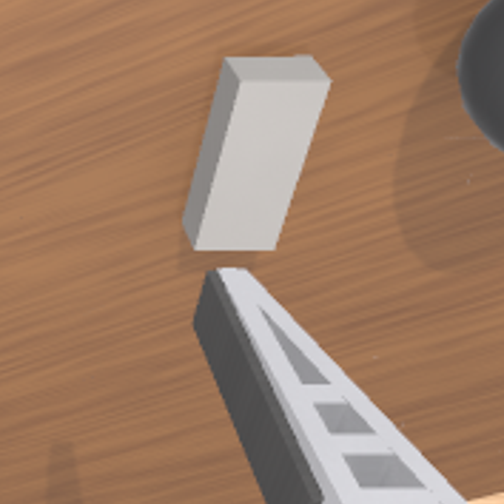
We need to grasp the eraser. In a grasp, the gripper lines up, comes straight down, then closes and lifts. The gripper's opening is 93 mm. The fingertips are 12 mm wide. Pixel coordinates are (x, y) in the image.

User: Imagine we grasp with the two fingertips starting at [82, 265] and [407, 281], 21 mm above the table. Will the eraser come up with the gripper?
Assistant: No.
